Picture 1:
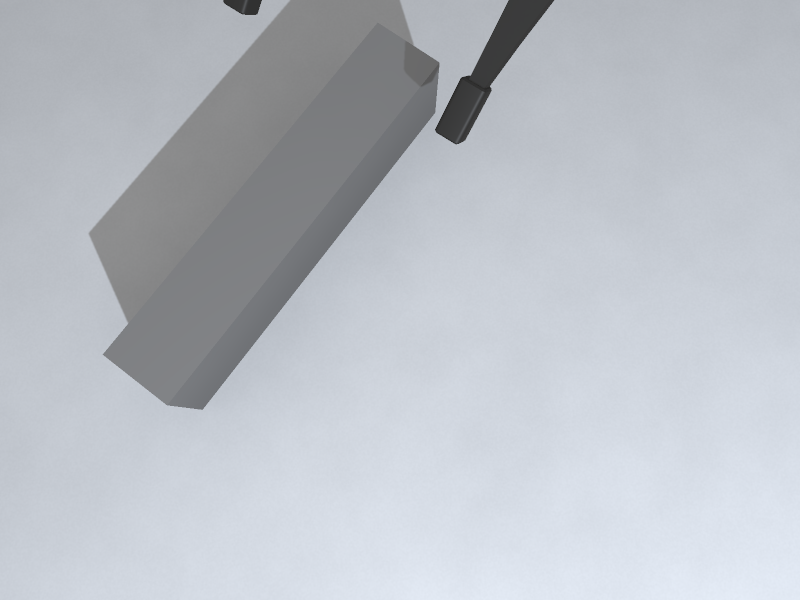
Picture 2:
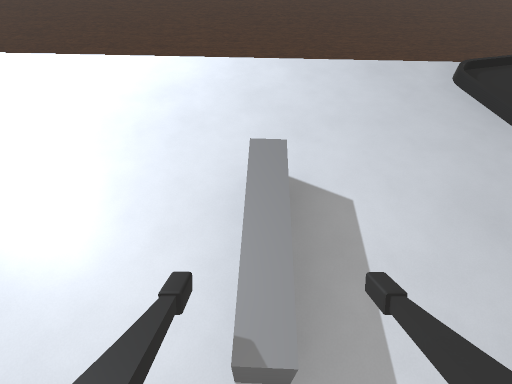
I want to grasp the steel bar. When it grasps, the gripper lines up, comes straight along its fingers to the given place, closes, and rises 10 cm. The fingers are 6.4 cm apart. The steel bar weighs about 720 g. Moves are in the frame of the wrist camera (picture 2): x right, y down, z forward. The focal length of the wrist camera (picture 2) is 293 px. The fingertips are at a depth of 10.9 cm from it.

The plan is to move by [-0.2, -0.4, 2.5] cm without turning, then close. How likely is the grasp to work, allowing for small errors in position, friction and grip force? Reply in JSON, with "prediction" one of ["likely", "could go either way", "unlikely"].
{"prediction": "could go either way"}

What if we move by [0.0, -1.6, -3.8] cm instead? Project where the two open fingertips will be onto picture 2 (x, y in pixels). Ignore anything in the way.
[158, 264] and [422, 265]

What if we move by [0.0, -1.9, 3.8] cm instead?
[208, 221] and [336, 221]
